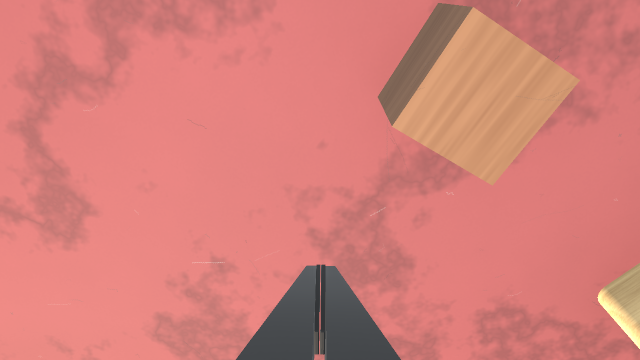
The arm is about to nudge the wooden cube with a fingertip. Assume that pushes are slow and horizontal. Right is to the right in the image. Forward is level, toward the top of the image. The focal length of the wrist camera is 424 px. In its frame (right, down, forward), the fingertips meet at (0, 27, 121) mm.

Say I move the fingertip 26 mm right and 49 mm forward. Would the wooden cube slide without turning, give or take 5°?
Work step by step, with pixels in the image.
The push goes from (320, 274) to (429, 103).
In the image, it goes mostly up.
The center of mass is at (464, 89). Projected to the push's height, it's at (474, 97).
The push's line passes left of the center of mass.
Pushing up, left of the center of mass, turns it clockwise.
Answer: No.

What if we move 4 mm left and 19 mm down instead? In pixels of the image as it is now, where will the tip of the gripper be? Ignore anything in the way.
(310, 239)

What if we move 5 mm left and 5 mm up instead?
(300, 283)

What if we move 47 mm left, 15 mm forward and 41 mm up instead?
(63, 343)

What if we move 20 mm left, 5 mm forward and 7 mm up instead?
(245, 273)

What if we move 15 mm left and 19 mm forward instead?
(263, 216)
